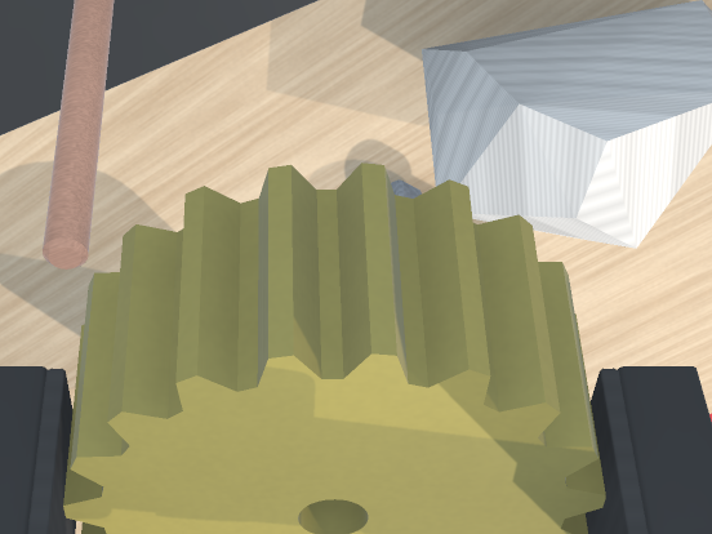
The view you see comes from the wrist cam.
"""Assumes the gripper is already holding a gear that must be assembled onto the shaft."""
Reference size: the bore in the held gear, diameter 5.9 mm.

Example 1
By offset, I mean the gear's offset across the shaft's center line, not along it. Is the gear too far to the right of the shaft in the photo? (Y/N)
Y
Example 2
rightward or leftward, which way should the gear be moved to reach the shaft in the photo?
leftward
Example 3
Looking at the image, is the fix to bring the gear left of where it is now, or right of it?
The fix is to bring it left.
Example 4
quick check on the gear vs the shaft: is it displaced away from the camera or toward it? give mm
toward the camera, 17.5 mm
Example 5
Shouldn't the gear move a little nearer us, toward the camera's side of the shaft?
No
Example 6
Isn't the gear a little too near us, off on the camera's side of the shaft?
Yes
